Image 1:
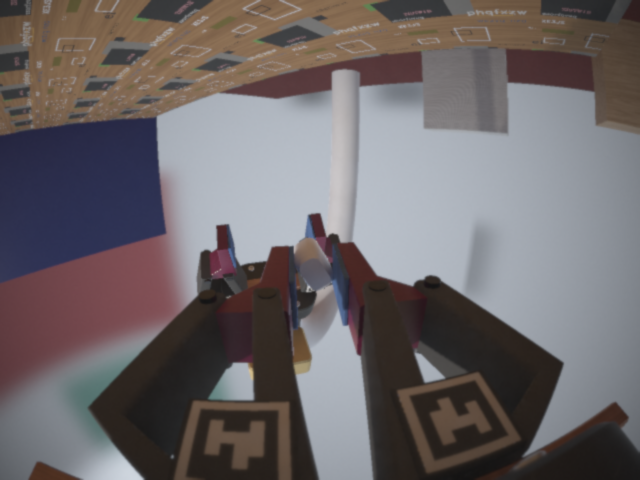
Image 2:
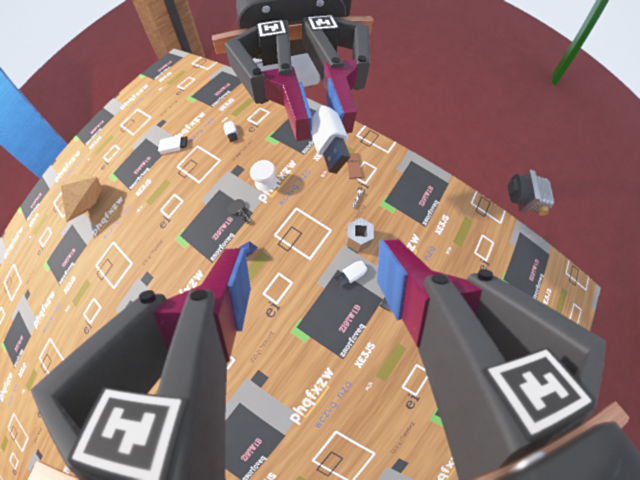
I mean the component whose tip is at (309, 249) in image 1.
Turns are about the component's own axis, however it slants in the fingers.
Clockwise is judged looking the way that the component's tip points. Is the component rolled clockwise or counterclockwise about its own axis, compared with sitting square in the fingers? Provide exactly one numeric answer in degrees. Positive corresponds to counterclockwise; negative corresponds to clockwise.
30

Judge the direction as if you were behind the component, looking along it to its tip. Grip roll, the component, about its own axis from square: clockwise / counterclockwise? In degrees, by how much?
30° counterclockwise

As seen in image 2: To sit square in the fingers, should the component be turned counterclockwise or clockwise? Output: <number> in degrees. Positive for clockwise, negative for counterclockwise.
-30
